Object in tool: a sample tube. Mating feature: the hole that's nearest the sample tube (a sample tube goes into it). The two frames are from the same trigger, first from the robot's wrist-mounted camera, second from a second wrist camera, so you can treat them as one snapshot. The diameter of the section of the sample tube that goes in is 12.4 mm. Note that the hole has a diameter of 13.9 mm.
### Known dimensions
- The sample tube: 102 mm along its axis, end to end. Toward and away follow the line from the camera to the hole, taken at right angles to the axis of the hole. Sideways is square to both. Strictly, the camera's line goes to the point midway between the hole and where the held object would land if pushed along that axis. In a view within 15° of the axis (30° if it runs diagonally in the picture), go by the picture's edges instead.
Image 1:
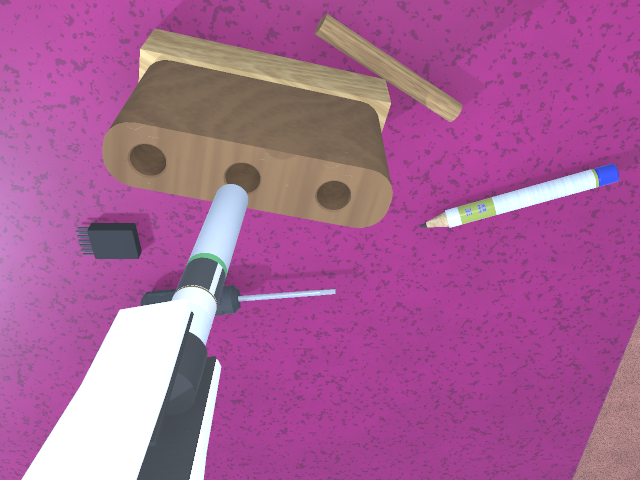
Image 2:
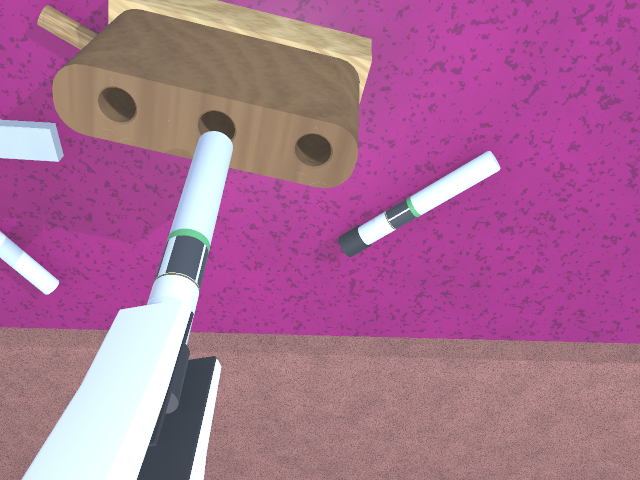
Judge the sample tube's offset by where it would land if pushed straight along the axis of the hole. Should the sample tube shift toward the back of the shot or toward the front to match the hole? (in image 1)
Toward the front

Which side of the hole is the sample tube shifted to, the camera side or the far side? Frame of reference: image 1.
The far side, 1 mm.

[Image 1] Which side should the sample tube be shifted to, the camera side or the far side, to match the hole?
The camera side, 1 mm.

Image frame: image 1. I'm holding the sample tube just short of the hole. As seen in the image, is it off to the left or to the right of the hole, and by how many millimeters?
To the left, 2 mm

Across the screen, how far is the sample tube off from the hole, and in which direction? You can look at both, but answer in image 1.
2 mm to the left

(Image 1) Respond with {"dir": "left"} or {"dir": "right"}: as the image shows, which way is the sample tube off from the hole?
{"dir": "left"}

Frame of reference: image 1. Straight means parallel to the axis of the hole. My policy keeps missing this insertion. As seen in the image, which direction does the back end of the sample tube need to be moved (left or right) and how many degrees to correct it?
Right, 3 degrees

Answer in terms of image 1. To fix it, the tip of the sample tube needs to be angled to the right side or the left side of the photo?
It needs to be angled to the left side.

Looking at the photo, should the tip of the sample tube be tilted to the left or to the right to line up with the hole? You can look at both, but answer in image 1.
To the left.

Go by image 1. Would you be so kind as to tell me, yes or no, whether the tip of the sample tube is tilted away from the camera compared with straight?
Yes
